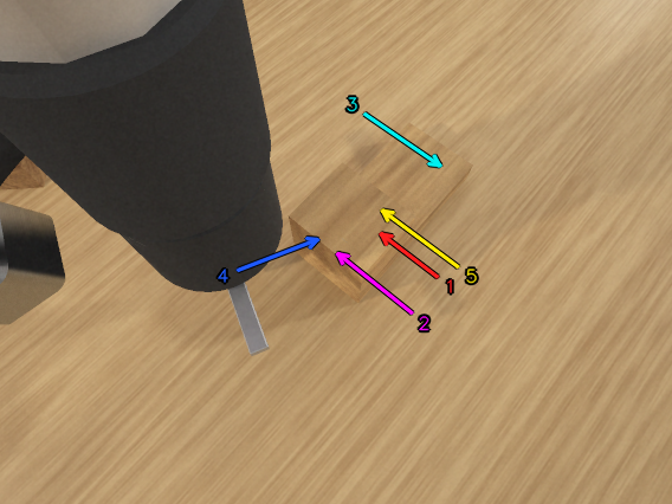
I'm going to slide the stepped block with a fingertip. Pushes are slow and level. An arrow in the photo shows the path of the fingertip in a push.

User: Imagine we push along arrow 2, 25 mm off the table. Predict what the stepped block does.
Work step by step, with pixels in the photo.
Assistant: The push goes from (411, 312) to (338, 253).
In the photo, it goes mostly left.
The center of mass is at (371, 216). Projected to the push's height, it's at (372, 212).
The push's line passes below the center of mass.
Pushing left, below the center of mass, turns it clockwise.
Answer: It slides, and turns clockwise by about 25° (seen from above).
